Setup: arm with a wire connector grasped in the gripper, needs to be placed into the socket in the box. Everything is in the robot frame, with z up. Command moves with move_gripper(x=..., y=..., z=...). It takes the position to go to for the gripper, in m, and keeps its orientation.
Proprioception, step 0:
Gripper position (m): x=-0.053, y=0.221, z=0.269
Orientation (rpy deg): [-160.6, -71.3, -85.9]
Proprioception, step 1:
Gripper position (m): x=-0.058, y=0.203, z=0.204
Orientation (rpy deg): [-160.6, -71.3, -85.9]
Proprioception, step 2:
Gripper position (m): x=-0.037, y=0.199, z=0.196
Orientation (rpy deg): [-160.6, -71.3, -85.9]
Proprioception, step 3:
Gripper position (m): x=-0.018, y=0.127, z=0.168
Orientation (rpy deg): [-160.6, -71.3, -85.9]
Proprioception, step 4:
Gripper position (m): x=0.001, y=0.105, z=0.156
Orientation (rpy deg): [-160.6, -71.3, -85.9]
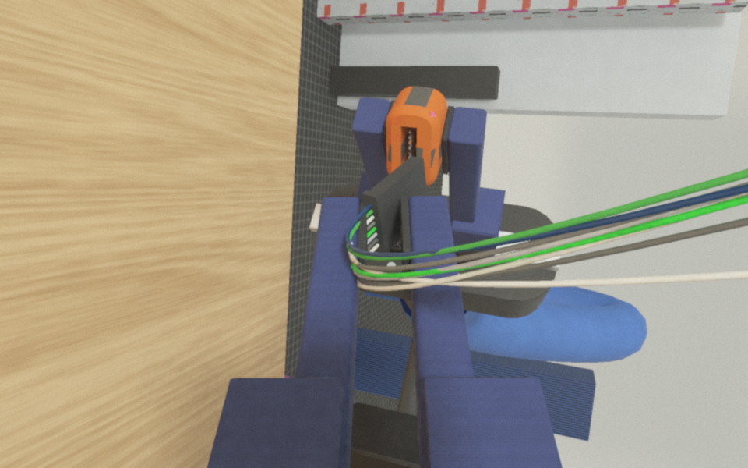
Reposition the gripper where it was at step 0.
move_gripper(x=-0.053, y=0.221, z=0.269)
